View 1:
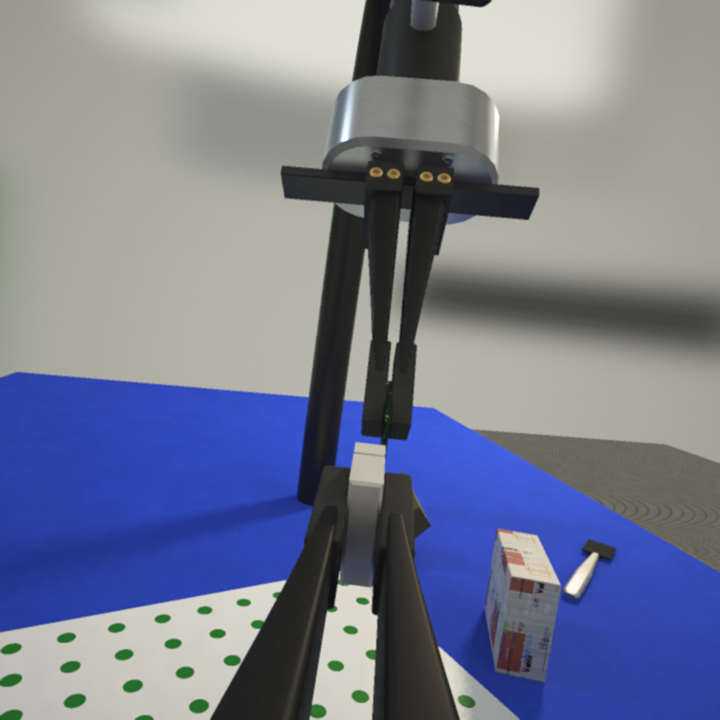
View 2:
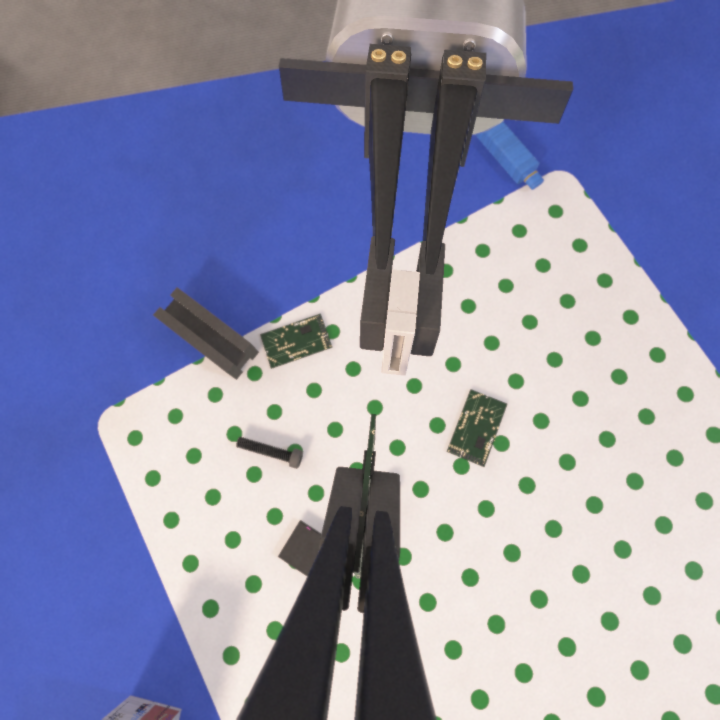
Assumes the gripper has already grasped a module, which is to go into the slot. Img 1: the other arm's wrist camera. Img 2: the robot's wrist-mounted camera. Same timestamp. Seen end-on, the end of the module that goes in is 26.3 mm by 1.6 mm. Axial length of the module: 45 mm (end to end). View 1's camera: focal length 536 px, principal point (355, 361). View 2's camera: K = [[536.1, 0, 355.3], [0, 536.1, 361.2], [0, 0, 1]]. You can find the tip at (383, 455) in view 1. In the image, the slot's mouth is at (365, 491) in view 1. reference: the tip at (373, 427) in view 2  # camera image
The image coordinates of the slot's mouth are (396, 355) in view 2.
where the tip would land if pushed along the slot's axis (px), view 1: (381, 494)
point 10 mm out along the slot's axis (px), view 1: (367, 475)
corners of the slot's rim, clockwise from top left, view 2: (394, 335), (404, 336), (398, 372), (389, 371)
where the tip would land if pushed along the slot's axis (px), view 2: (381, 354)
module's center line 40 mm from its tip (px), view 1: (385, 413)
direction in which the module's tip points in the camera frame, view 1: [-0.07, 0.30, -0.95]

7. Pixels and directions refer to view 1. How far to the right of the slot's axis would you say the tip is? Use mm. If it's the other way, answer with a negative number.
5

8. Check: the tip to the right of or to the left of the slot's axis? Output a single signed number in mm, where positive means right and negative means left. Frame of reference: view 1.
5
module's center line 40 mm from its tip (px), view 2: (359, 556)
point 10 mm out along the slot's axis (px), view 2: (393, 381)

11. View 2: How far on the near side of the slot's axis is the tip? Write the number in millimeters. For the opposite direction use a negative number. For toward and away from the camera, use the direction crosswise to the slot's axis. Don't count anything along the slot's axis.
0
